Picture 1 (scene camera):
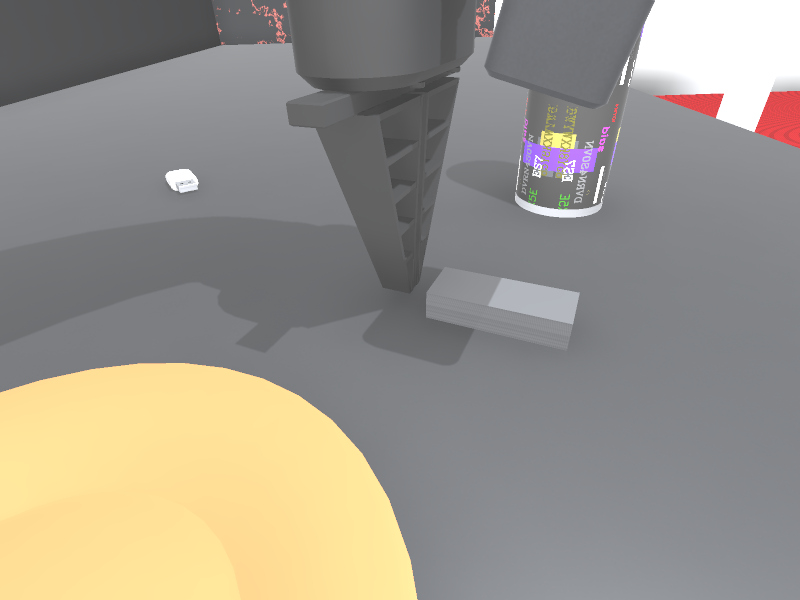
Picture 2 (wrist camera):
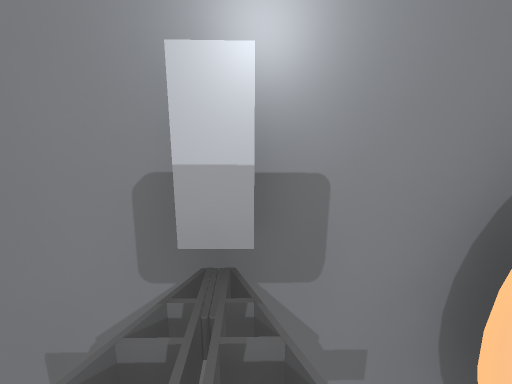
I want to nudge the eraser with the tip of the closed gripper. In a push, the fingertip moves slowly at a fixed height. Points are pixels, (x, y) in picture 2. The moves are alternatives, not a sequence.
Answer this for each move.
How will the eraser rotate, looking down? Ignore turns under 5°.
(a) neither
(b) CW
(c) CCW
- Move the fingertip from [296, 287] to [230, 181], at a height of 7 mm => b
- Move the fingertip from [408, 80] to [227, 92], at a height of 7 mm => c
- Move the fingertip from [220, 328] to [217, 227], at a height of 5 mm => a
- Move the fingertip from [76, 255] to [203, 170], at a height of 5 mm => c
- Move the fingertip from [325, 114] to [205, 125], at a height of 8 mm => c
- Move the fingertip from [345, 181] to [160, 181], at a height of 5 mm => b
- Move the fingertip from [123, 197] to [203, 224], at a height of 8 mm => c
